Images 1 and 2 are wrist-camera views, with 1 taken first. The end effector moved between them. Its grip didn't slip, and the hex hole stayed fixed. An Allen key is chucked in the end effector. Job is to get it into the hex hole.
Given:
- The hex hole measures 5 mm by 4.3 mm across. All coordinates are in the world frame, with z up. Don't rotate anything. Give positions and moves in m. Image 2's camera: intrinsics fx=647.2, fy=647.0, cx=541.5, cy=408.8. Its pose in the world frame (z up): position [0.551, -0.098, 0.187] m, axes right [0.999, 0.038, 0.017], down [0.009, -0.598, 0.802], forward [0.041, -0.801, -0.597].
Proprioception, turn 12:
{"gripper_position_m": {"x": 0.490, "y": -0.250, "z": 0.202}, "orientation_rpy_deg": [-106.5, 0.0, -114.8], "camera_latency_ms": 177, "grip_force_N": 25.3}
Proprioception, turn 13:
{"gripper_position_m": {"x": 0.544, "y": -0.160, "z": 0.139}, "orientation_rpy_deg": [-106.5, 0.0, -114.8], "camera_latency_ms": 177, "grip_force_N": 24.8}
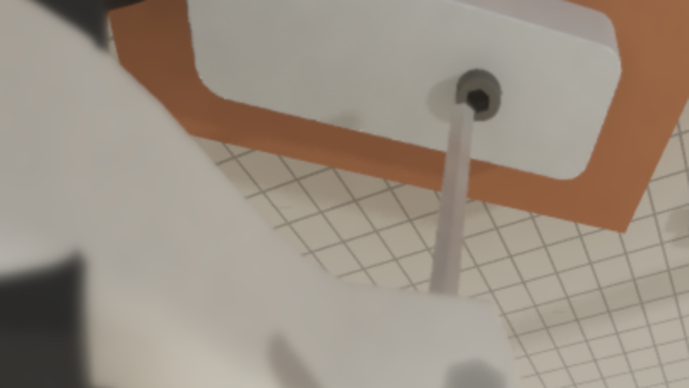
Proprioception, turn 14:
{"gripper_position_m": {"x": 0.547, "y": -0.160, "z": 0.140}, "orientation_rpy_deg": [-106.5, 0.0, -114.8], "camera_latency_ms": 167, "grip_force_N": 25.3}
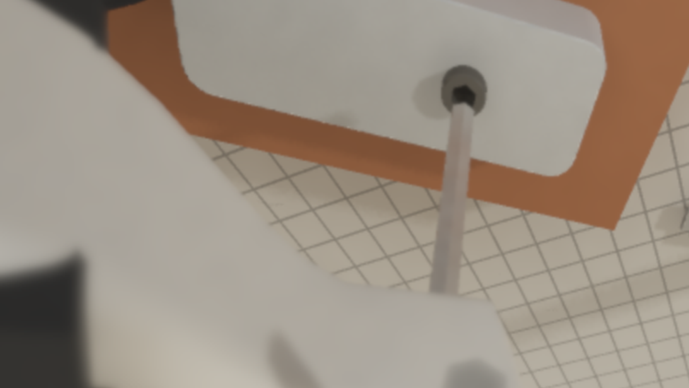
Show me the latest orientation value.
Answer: [-106.5, 0.0, -114.8]

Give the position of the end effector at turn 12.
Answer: {"x": 0.490, "y": -0.250, "z": 0.202}
